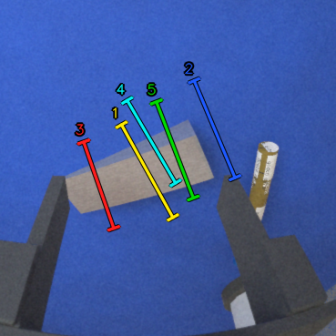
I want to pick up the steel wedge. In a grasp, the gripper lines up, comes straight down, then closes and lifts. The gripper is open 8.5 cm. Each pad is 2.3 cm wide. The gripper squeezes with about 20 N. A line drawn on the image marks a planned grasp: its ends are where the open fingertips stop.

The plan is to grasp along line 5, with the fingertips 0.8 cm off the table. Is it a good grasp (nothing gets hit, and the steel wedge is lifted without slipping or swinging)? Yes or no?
Yes
